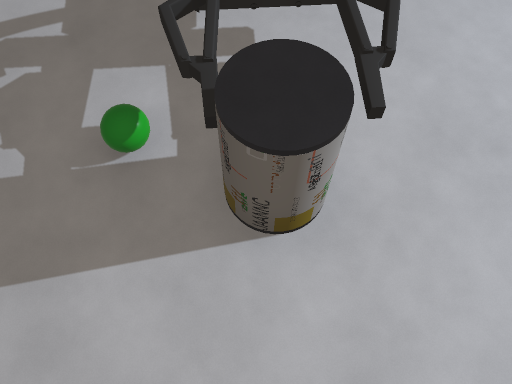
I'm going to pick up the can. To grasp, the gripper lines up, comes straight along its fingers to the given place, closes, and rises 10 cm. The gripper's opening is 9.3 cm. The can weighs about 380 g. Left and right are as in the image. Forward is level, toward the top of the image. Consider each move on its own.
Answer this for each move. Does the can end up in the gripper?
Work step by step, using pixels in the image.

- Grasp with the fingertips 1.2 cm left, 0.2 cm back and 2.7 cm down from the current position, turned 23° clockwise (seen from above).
Open fingertips: (209, 125) and (341, 163)
Their height above the table: 4.0 cm
Way in: clear.
The fingers overlap it by 2.7 cm from their tips.
Width at the pads: 6.9 cm
Once gripped, the pads press on it about 15° from head-on.
Weight: about 380 g
Center of mass: (278, 146)
The pads can hold that.
Answer: Yes

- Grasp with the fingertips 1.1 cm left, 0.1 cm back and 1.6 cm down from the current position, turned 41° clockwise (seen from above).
Open fingertips: (219, 98) and (337, 170)
Their height above the table: 5.2 cm
Way in: clear.
The fingers overlap it by 2.8 cm from their tips.
Width at the pads: 7.0 cm
Once gripped, the pads press on it about 20° from head-on.
Weight: about 380 g
Center of mass: (278, 146)
The pads can hold that.
Answer: Yes
